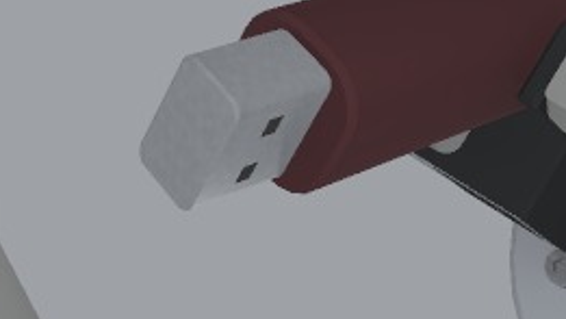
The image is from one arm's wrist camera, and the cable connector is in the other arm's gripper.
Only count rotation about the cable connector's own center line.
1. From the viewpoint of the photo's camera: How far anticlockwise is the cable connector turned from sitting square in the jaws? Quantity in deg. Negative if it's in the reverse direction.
-17
